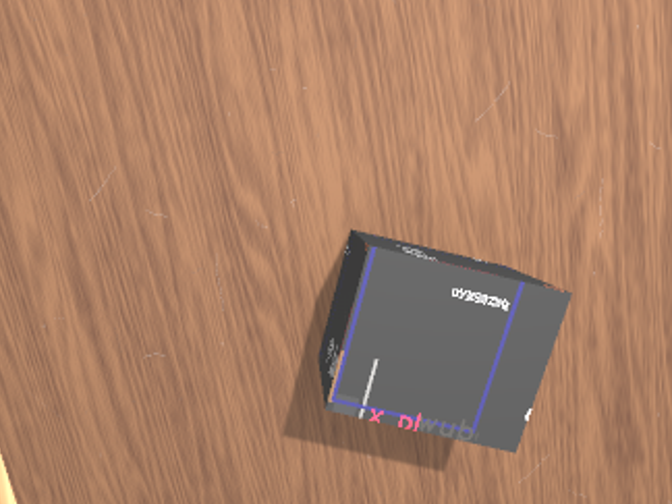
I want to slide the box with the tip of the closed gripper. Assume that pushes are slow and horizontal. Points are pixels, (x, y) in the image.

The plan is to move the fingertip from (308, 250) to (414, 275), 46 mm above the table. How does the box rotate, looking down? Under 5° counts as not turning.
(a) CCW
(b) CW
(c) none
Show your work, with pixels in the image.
In the image, it goes mostly right.
The center of mass is at (425, 330). Projected to the push's height, it's at (431, 336).
The push's line passes above the center of mass.
Pushing right, above the center of mass, turns it clockwise.
Answer: b
